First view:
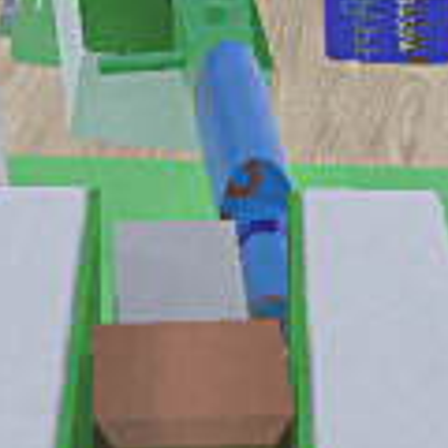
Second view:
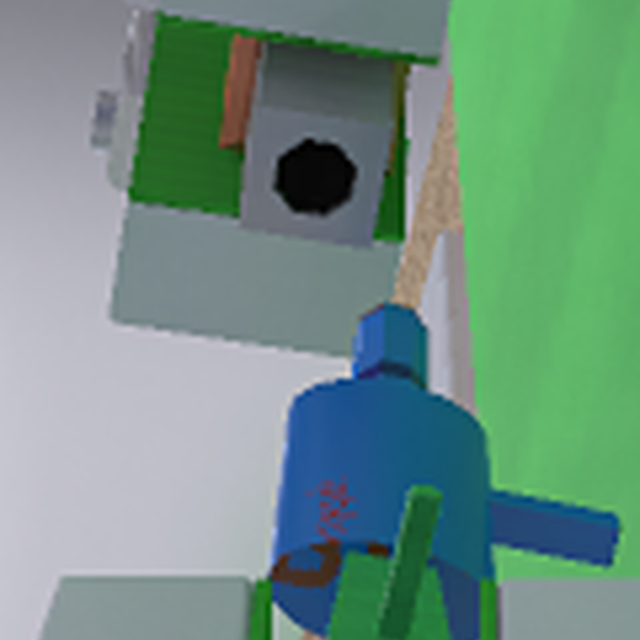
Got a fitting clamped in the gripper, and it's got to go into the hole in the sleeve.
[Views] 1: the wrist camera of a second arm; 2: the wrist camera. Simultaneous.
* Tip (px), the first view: (282, 323)
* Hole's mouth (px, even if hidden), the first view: (173, 274)
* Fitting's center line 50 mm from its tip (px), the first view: (207, 7)
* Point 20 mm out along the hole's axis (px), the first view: (161, 135)
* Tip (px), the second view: (391, 334)
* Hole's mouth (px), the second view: (315, 178)
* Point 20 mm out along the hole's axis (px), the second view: (309, 332)
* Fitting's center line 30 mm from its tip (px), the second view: (382, 582)
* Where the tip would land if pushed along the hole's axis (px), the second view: (391, 309)
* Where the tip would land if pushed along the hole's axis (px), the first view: (286, 350)
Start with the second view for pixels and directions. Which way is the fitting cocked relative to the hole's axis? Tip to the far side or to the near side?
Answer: Far side
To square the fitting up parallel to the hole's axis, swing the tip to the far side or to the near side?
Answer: Near side
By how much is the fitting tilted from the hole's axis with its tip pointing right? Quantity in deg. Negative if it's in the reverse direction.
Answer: 1
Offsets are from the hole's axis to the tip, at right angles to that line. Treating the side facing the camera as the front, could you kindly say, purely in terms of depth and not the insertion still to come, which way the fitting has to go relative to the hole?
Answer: Toward the front
